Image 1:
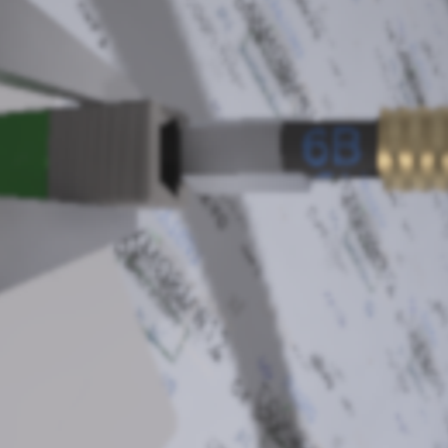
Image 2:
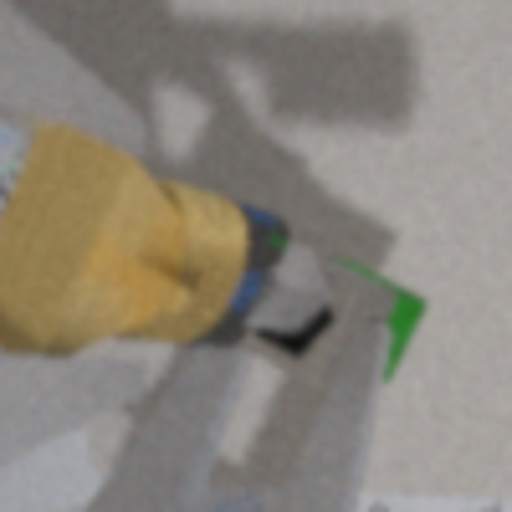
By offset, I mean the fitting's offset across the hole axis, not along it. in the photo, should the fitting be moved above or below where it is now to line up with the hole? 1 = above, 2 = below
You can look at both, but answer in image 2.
2
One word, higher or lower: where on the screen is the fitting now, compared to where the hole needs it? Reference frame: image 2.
higher
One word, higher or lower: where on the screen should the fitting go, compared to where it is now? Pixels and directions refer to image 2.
lower
